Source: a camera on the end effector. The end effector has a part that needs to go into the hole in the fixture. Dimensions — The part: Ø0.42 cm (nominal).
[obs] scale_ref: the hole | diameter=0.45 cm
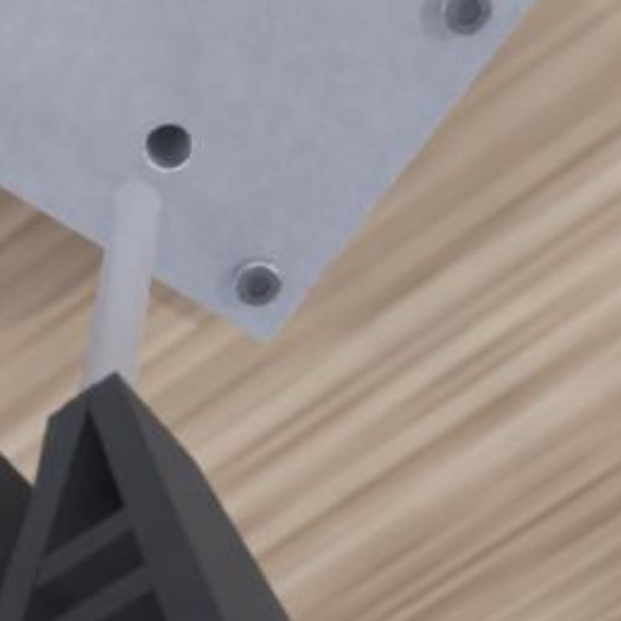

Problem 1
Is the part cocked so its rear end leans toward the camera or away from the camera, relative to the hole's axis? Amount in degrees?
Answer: 1° toward

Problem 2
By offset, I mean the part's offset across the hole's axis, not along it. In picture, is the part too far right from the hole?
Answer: No

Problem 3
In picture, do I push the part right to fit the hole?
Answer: Yes

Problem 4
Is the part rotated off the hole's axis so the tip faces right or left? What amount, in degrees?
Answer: 8° right

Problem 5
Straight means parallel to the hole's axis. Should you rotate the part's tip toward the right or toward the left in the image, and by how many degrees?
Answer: Toward the left, 8°
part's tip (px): (136, 203)
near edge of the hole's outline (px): (164, 125)
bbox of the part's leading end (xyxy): [113, 181, 160, 225]
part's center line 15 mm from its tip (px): (124, 278)
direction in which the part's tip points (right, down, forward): [0.02, -0.58, 0.81]
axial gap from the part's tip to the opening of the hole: 11.2 mm
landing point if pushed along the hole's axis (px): (128, 154)
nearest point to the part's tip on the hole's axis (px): (178, 196)
